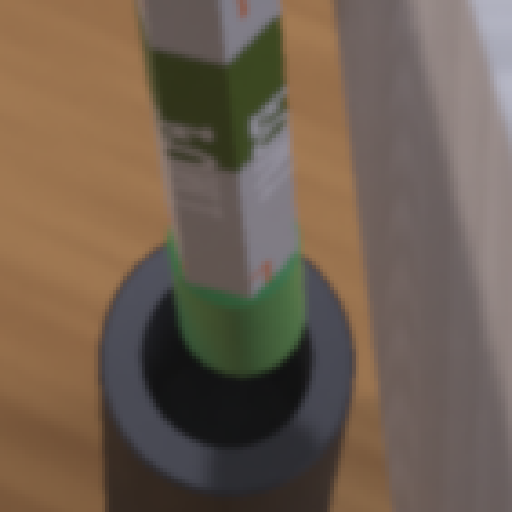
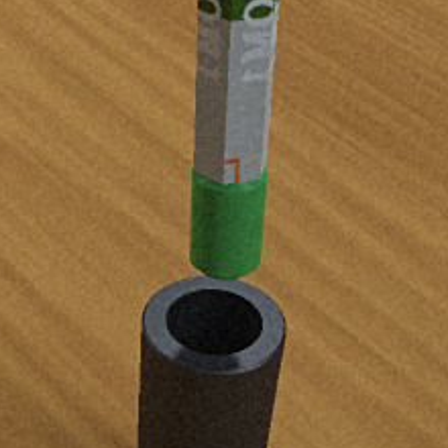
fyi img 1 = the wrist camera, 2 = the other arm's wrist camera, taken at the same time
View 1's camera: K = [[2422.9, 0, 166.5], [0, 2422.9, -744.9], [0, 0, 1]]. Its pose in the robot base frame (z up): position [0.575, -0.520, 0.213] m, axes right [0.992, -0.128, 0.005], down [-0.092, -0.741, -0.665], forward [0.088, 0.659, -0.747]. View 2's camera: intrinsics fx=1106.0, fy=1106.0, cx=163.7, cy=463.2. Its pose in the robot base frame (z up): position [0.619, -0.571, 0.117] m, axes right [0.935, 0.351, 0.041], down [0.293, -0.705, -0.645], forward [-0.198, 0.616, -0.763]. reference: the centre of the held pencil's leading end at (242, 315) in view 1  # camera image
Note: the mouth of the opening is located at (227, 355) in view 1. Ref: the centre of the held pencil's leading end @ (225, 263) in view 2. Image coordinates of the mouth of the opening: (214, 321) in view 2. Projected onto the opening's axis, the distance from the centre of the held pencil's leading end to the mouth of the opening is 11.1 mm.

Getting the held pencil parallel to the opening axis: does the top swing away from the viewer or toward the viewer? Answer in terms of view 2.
toward
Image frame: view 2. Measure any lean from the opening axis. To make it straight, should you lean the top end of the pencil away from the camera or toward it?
toward
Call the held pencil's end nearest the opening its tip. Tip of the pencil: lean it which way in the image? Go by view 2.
Left
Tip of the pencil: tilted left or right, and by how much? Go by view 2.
Right by 3°
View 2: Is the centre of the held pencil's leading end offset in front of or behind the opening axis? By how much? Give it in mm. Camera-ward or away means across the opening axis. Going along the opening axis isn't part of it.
in front, 0.8 mm
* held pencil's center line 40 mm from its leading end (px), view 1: (213, 63)
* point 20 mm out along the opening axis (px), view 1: (233, 266)
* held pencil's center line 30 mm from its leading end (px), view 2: (236, 40)
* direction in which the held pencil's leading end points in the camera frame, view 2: [-0.01, 0.71, 0.70]
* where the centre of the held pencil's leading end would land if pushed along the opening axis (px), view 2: (218, 325)
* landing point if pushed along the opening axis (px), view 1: (238, 362)
